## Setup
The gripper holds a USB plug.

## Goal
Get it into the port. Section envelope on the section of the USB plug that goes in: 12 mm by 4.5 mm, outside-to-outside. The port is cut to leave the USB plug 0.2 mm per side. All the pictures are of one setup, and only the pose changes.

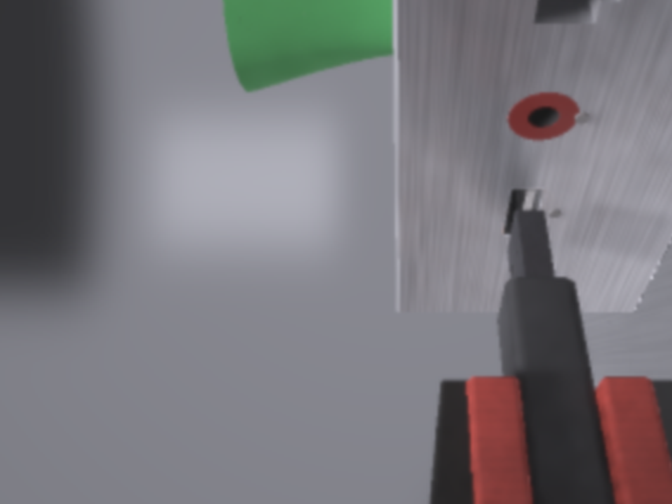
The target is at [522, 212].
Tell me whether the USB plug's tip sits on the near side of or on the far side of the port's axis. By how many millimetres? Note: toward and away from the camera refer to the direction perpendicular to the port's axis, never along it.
0.0 mm
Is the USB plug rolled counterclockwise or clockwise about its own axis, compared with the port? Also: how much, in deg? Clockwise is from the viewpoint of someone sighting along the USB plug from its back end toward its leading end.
0.0°
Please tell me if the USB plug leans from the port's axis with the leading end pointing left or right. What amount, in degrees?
0.0°
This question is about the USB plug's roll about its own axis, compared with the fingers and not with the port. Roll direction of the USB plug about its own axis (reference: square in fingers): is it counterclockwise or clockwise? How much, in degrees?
0.0°
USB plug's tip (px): [524, 230]

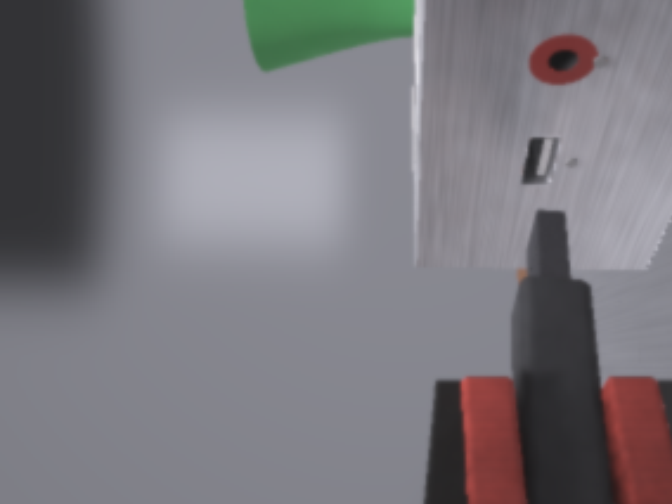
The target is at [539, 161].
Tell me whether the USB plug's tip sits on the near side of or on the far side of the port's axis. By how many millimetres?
2.8 mm to the far side
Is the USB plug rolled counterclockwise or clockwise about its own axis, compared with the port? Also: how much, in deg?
0.0°
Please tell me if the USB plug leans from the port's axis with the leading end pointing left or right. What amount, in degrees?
3.9° right
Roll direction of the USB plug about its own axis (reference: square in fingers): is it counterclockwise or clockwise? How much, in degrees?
0.0°
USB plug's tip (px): [545, 231]

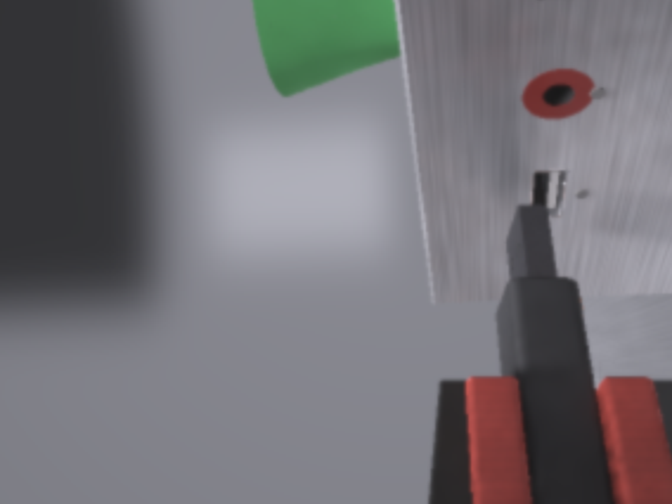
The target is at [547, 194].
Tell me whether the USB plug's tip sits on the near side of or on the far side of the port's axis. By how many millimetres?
0.0 mm
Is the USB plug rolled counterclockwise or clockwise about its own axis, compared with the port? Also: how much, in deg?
7.2° clockwise
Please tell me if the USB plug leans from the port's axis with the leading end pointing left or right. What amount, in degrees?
0.8° right
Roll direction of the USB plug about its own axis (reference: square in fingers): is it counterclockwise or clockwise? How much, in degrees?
2.0° clockwise
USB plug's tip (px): [525, 223]

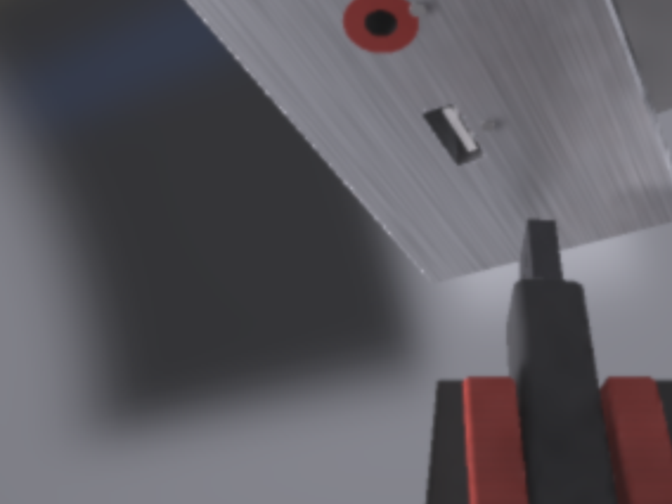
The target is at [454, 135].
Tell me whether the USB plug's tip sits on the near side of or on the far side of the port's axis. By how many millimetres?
21.5 mm to the far side
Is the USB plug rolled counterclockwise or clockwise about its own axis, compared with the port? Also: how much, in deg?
27.4° clockwise
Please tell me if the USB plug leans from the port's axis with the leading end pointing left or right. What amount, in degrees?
1.4° right
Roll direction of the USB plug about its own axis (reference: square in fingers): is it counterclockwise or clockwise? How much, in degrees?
0.2° clockwise
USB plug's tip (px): [536, 243]

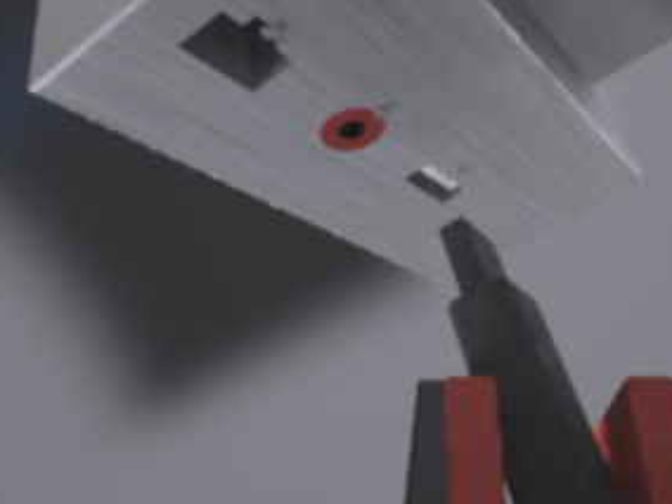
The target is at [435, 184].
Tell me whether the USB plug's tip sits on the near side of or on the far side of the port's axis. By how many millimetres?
0.8 mm to the near side
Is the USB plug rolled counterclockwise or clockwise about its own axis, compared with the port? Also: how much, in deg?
5.0° clockwise
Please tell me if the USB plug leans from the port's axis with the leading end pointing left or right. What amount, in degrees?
2.2° left
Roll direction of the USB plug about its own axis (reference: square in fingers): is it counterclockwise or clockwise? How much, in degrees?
31.2° counterclockwise
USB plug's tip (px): [466, 236]

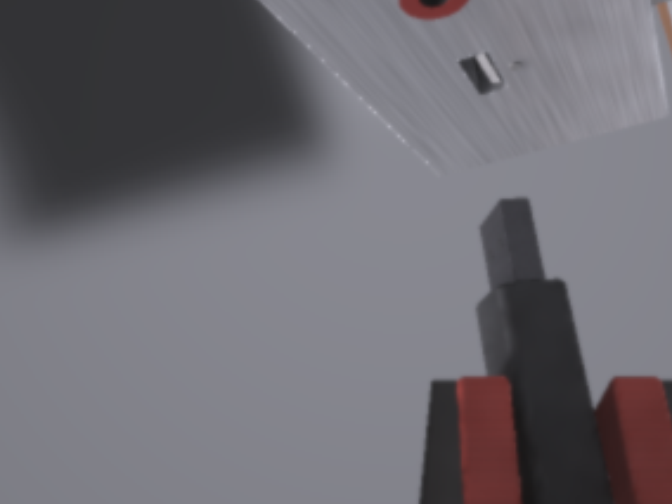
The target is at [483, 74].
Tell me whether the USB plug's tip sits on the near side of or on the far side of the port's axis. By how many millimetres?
1.9 mm to the far side
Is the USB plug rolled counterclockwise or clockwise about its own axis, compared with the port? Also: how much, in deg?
30.9° clockwise
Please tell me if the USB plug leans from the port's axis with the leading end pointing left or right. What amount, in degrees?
0.4° left
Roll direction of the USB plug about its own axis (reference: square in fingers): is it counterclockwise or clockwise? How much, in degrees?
8.3° clockwise
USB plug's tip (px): [502, 211]

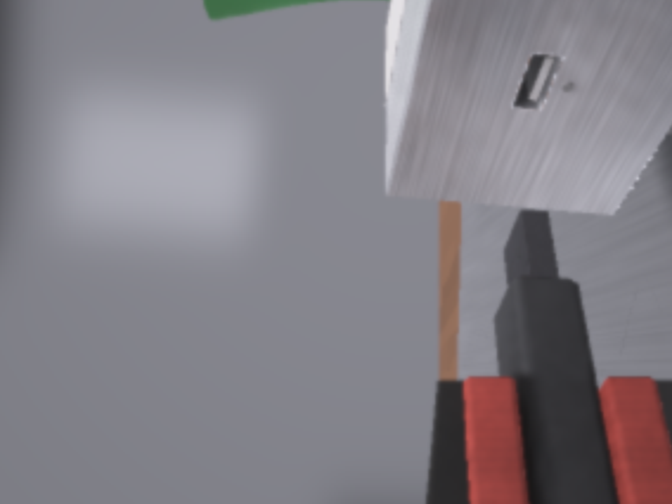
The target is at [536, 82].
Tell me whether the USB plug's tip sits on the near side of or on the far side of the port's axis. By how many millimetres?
12.0 mm to the far side
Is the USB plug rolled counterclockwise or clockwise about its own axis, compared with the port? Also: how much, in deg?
1.9° counterclockwise
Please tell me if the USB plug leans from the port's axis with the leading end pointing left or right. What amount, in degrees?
0.0°
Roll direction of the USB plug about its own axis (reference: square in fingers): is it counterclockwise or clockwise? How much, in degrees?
6.4° clockwise
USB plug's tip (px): [524, 230]

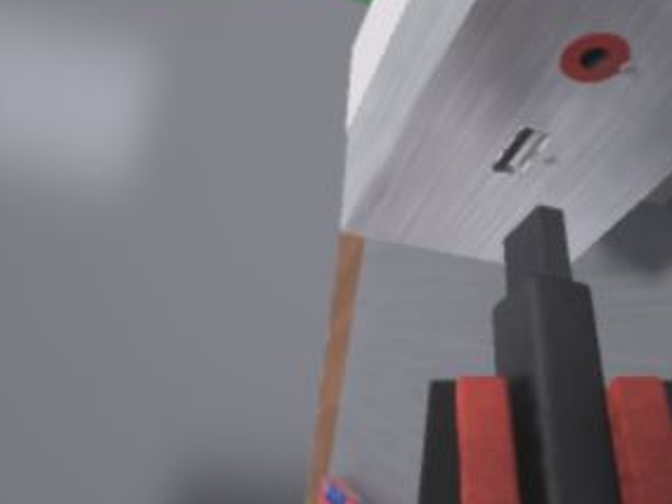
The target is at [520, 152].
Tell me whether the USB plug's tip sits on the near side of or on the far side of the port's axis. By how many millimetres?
3.5 mm to the far side
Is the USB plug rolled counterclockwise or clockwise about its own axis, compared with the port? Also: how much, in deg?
0.4° counterclockwise
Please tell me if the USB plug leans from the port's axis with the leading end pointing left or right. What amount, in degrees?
1.1° right
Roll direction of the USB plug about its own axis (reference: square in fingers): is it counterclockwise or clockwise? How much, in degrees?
19.2° clockwise
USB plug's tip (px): [531, 224]
